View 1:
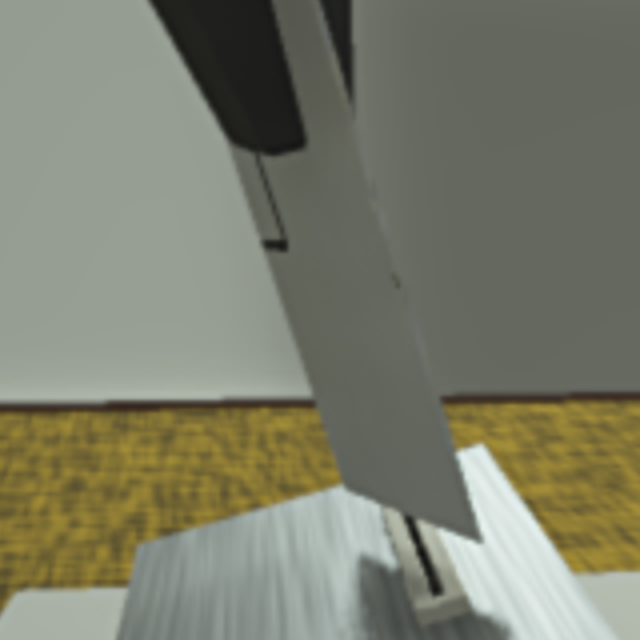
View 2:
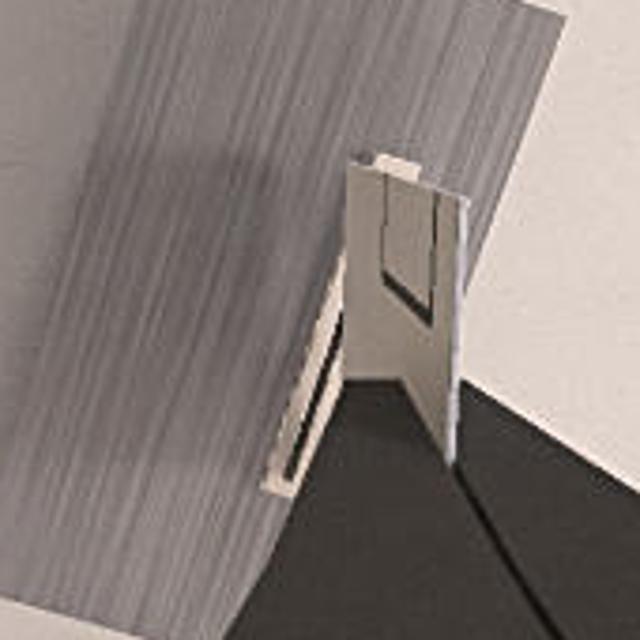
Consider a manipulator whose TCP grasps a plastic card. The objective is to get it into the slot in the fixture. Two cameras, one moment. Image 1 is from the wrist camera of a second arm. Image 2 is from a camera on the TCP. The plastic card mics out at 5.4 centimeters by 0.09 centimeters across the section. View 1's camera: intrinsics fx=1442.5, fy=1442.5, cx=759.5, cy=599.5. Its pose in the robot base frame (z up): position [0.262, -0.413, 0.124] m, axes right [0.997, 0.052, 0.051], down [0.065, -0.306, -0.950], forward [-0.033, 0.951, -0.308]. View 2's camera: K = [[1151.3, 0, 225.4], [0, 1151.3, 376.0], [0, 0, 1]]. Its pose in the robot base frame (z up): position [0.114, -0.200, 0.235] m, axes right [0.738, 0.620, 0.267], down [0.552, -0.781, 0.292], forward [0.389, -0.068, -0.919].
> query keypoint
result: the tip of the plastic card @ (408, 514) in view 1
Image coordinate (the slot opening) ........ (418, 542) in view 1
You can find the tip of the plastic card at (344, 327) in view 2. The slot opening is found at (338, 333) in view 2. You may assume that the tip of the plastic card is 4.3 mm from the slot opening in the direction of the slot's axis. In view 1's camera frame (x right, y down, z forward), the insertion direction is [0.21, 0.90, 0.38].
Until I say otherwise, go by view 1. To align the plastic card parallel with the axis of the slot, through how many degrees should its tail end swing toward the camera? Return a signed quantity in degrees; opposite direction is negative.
0
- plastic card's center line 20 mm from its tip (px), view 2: (359, 351)
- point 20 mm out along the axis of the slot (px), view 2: (352, 357)
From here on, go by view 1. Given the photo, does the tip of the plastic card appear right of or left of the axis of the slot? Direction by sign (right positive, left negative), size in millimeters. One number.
-0.1
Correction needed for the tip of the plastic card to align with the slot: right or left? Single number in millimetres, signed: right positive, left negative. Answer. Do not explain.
0.1
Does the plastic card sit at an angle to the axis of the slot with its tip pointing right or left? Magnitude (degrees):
0°
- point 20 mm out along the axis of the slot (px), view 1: (379, 422)
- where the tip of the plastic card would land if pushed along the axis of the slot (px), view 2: (341, 322)
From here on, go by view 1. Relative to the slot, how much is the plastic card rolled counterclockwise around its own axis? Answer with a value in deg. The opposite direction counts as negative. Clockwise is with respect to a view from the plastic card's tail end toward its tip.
17
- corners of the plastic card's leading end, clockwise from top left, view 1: (348, 492), (352, 490), (480, 541), (474, 543)
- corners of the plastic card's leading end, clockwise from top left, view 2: (346, 169), (352, 169), (342, 476), (337, 476)
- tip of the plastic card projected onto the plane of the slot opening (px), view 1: (416, 539)
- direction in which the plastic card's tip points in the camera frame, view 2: [-0.01, -0.22, 0.98]
